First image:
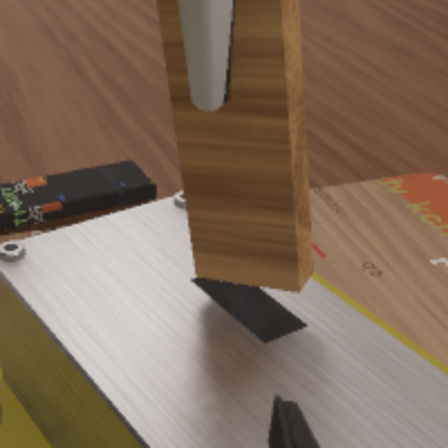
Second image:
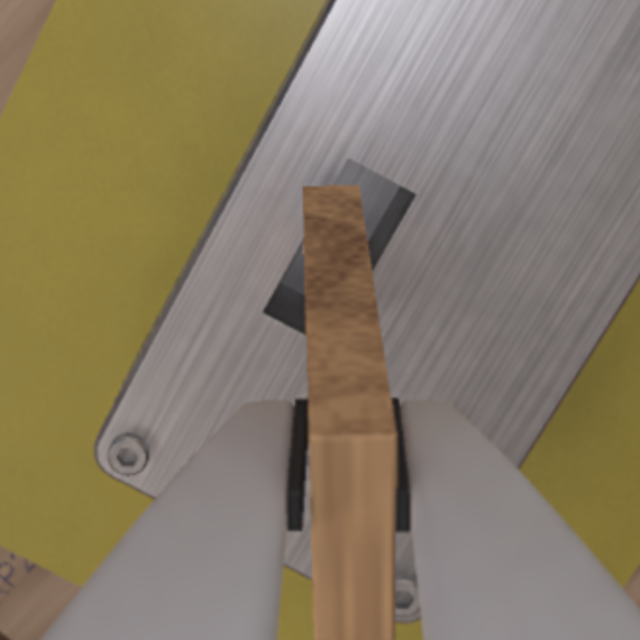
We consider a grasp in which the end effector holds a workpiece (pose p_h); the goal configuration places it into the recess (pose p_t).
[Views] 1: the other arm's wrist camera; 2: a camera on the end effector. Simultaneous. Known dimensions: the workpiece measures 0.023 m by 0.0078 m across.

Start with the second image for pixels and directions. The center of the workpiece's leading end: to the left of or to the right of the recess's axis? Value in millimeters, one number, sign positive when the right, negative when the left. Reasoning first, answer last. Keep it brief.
Tip at (331, 261), recess at (338, 254)
Gap along the axis ≈ 6.2 mm
Pushed straight in, it lands at (332, 249)
Its miss has a component of 6.3 px to the left
Scale that way ≈ 6.87 px/mm
Offset = 6.3 / 6.87 = 0.9 mm
=> -0.9

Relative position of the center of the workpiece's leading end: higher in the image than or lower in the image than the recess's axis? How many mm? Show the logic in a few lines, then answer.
Tip at (331, 261), recess at (338, 254)
Gap along the axis ≈ 6.2 mm
Pushed straight in, it lands at (332, 249)
Its miss has a component of 4.3 px toward the top of the picture
Scale that way ≈ 6.64 px/mm
Offset = 4.3 / 6.64 = 0.6 mm
=> 0.6 mm higher

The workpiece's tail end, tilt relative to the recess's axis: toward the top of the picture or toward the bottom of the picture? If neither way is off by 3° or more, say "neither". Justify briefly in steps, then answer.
Tip at (331, 261)
50 mm back along its center line: (347, 458)
If it were straight, that would be at (328, 390)
The difference has a component of 70.1 px toward the bottom of the picture
At about 9.15 px/mm, that's 70.1 / 9.15 = 7.7 mm
Its tail end leans asin(7.7 / 50) = 9° that way, so its tip points toward the top of the picture
=> Down

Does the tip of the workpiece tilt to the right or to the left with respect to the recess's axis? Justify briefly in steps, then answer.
Tip at (331, 261)
50 mm back along its center line: (347, 458)
If it were straight, that would be at (328, 390)
The difference has a component of 19.9 px to the right
At about 9.79 px/mm, that's 19.9 / 9.79 = 2.0 mm
Its tail end leans asin(2.0 / 50) = 2° that way, so its tip points to the left
=> Left

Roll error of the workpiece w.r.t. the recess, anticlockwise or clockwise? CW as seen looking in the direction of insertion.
Anticlockwise

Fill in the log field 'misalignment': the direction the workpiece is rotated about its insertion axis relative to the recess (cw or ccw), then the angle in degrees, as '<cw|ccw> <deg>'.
ccw 29
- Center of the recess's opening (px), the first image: (247, 301)
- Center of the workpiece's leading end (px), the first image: (253, 276)
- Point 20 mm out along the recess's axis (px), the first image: (254, 218)
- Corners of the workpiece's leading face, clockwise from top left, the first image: (211, 259), (313, 274), (300, 294), (195, 277)
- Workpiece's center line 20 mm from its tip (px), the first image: (245, 188)
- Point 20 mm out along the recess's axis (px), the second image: (338, 293)
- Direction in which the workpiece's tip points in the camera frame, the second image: [0.02, -0.37, 0.93]
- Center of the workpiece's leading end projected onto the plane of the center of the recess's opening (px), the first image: (251, 300)

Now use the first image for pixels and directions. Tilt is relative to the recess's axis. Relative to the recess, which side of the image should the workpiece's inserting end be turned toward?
Left
